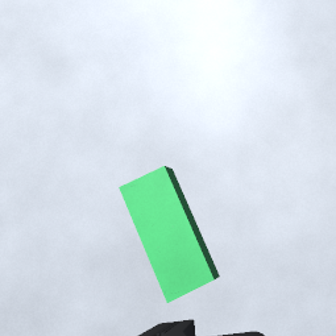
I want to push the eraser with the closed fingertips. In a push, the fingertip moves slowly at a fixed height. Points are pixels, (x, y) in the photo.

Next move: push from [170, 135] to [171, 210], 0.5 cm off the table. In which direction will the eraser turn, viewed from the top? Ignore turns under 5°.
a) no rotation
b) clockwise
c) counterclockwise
a
